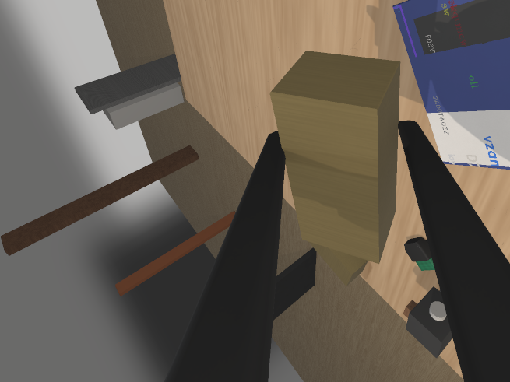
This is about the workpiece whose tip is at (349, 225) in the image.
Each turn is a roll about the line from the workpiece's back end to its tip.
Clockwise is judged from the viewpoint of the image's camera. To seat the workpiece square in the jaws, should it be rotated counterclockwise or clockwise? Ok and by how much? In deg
counterclockwise, 23.4°
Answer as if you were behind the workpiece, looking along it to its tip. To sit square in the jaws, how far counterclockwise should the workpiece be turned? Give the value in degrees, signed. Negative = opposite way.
23.4
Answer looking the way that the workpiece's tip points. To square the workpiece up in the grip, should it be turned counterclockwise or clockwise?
counterclockwise
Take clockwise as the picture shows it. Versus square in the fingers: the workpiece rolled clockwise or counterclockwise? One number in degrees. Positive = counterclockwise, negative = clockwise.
-23.4
